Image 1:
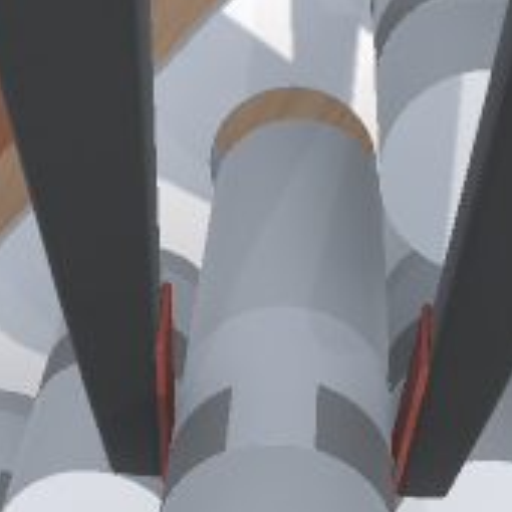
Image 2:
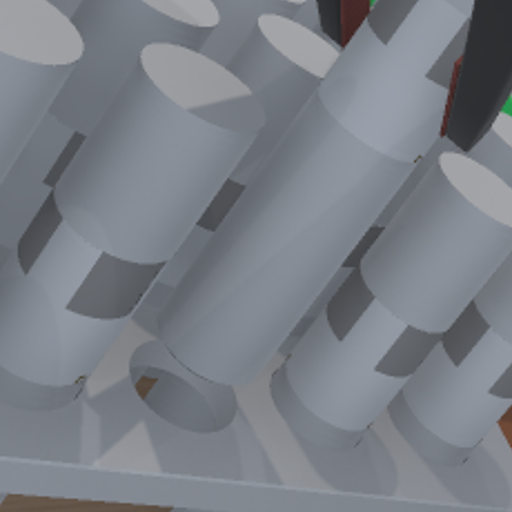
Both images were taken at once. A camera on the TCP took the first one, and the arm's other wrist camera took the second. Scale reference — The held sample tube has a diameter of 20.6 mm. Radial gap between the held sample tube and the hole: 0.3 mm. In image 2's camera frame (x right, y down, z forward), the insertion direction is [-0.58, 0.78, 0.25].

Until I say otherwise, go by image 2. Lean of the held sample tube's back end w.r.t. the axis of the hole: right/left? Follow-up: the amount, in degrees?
0°
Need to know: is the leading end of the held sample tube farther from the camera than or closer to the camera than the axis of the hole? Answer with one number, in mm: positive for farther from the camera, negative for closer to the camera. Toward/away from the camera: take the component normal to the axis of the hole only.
0.2
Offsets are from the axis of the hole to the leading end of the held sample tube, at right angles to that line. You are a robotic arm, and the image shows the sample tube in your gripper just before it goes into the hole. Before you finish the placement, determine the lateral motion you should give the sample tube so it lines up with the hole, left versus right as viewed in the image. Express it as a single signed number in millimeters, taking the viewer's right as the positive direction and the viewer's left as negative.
+0.9 mm
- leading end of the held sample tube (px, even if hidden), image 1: (299, 194)
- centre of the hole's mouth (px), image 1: (293, 166)
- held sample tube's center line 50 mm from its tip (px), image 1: (285, 396)
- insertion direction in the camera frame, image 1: [0.00, -0.50, 0.87]
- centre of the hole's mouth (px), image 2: (184, 384)
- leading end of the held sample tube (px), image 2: (207, 343)
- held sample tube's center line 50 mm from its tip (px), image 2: (368, 124)
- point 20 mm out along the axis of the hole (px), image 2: (244, 302)
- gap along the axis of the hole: 9.2 mm
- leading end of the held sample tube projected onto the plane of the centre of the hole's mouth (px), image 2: (180, 381)
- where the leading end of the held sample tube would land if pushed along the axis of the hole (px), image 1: (300, 166)
